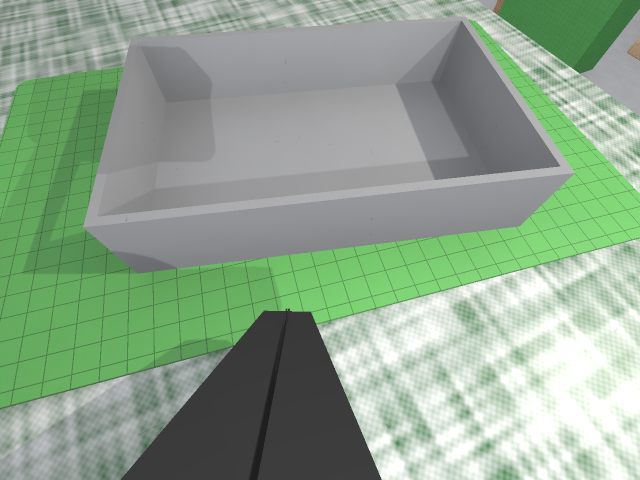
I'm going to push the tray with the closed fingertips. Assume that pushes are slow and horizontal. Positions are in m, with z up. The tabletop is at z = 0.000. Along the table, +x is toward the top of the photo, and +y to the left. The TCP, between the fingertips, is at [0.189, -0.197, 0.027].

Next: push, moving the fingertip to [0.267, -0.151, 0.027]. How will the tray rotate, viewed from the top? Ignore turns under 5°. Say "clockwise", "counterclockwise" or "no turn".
clockwise
